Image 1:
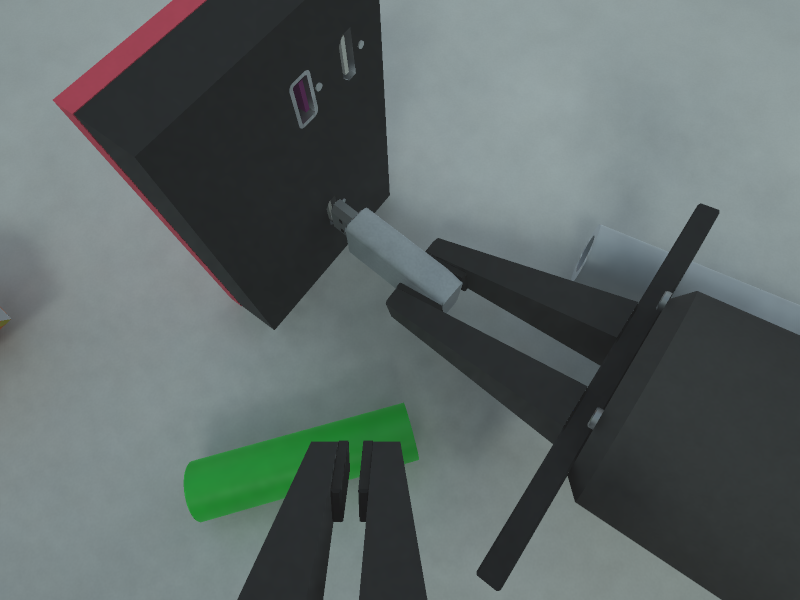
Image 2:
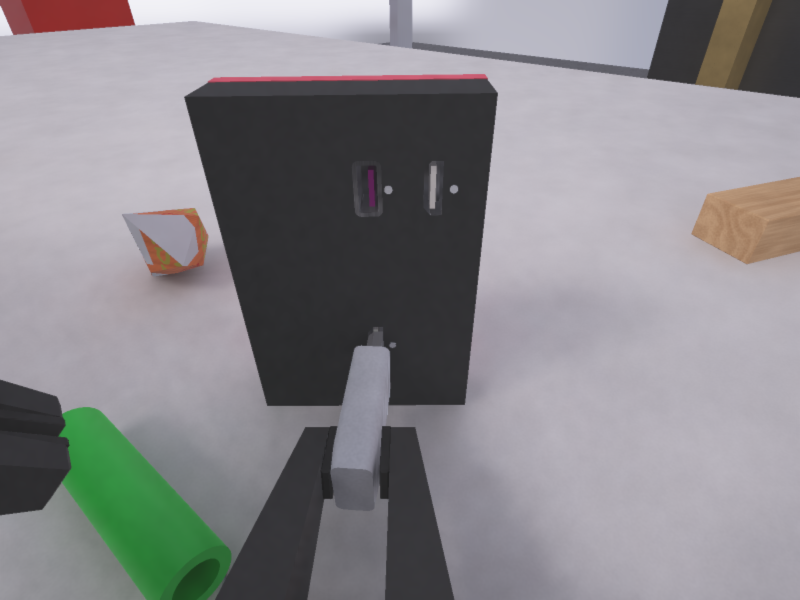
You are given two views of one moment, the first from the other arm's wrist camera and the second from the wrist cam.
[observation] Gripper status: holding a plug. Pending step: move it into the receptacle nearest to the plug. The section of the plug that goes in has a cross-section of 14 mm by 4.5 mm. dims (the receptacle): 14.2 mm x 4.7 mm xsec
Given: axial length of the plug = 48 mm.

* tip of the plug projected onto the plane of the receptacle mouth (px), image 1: x=333, y=211
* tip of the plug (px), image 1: x=336, y=214
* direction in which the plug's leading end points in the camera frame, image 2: [0.07, -0.60, 0.80]
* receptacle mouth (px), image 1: x=333, y=212
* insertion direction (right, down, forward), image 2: [0.00, -0.59, 0.81]
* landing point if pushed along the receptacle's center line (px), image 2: x=376, y=344
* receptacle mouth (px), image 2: x=376, y=344
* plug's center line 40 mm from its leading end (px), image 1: x=431, y=287

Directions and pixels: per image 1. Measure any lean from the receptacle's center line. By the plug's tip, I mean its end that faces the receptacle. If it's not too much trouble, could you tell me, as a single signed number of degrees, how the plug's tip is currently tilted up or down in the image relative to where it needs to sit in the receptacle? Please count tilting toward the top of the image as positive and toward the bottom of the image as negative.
+4°

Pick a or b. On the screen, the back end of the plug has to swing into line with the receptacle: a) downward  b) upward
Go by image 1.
b

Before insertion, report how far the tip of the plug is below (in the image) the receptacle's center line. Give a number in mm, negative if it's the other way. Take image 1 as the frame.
-0.1

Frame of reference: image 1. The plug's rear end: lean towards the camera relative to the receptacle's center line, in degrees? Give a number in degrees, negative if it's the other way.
0
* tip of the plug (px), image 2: x=376, y=347
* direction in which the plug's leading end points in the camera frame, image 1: [-0.76, -0.61, 0.22]
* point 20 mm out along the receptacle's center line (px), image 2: x=373, y=392
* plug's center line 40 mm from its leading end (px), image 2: x=358, y=460
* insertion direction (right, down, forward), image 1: [-0.81, -0.55, 0.22]
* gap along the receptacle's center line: 1.4 mm
